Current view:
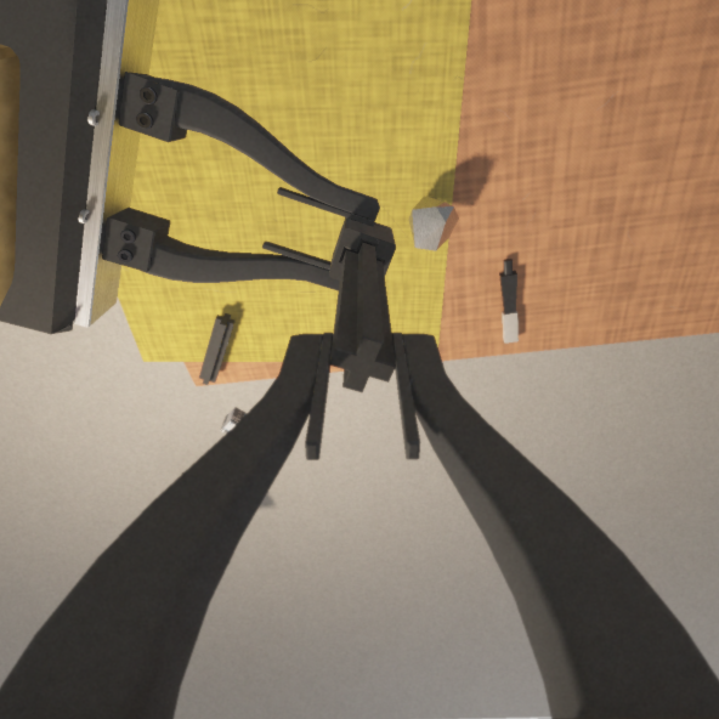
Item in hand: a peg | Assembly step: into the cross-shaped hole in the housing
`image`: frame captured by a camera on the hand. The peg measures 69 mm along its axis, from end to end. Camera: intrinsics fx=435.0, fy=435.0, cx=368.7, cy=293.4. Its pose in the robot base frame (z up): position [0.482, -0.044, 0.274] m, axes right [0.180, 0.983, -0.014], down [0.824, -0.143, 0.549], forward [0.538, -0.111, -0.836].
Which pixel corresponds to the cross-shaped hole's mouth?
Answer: (362, 261)

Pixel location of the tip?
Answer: (362, 261)

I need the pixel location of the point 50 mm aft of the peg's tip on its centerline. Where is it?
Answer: (362, 325)

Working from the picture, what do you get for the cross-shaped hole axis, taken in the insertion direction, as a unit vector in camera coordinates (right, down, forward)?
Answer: [-0.01, -0.40, 0.92]

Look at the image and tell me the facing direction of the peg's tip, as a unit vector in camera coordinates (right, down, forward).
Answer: [-0.02, -0.40, 0.92]

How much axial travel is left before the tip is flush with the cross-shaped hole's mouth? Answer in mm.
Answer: 0.8 mm

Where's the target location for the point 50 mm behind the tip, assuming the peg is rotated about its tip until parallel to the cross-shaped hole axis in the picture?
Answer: (362, 325)

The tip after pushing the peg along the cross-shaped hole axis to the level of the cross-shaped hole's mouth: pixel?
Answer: (362, 261)

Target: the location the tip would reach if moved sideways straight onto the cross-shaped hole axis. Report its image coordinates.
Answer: (362, 261)

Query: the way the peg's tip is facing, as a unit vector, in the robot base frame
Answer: [0.16, -0.06, -0.99]

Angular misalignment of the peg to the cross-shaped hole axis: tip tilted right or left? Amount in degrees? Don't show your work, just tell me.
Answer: 0°

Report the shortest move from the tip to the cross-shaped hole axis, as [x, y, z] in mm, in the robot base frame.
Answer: [0.0, -0.1, 0.0]

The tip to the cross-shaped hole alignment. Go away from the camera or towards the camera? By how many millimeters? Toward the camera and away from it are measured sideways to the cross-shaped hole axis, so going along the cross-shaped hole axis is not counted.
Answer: Away, 0.1 mm

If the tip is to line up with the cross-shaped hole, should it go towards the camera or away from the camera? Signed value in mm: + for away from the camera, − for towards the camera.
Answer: 0.1

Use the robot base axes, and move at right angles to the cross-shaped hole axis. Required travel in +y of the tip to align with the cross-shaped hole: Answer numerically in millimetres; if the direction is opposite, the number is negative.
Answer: -0.1

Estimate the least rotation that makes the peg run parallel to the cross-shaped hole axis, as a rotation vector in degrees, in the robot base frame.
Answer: [0, 0, 0]

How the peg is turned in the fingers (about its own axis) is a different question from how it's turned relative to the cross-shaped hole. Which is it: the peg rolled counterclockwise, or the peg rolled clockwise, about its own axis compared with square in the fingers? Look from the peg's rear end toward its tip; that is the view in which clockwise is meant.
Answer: Clockwise
